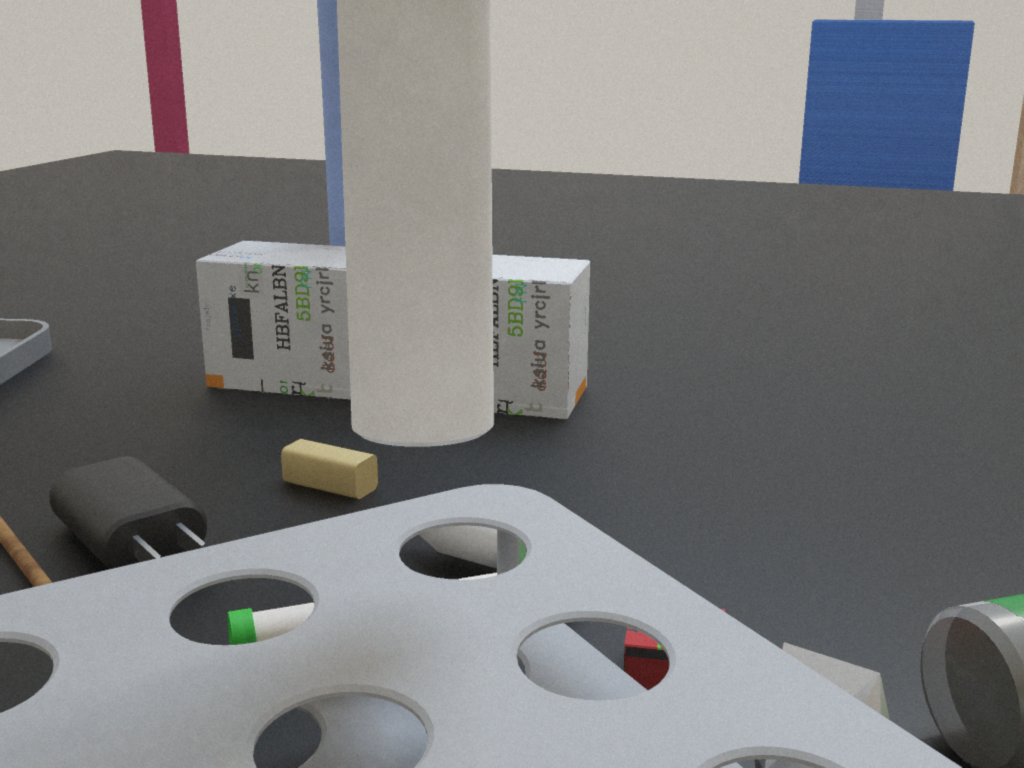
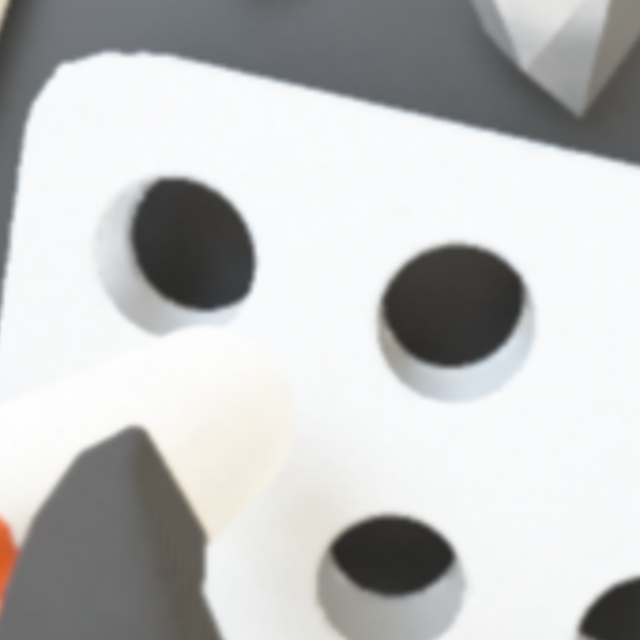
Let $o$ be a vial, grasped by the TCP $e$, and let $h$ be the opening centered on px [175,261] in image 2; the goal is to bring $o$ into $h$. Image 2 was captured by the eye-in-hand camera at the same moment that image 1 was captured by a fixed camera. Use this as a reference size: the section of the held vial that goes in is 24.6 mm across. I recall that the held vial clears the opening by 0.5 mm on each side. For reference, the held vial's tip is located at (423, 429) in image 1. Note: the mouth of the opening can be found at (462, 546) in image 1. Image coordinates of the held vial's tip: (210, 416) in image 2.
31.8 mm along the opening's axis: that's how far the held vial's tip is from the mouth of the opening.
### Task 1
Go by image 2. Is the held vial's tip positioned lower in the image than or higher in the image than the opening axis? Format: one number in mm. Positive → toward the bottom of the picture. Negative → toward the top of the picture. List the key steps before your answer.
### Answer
Tip at (210, 416), opening at (175, 261)
Gap along the axis ≈ 31.8 mm
Pushed straight in, it lands at (238, 369)
Its miss has a component of 108.0 px toward the bottom of the picture
Scale that way ≈ 6.36 px/mm
Offset = 108.0 / 6.36 = 17.0 mm
Final answer: 17.0

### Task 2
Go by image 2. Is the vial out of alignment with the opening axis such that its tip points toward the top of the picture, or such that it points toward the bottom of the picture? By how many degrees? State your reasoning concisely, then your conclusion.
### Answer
Tip at (210, 416)
50 mm back along its center line: (103, 491)
If it were straight, that would be at (145, 525)
The difference has a component of 32.3 px toward the top of the picture
At about 9.0 px/mm, that's 32.3 / 9.0 = 3.6 mm
Its tail end leans asin(3.6 / 50) = 4° that way, so its tip points toward the bottom of the picture
Final answer: 4 degrees down
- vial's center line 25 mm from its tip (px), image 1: (420, 286)
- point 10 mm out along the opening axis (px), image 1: (462, 500)
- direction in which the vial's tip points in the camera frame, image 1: [0.00, 0.98, 0.21]
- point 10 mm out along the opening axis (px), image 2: (165, 270)
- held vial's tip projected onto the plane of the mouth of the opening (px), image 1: (426, 592)
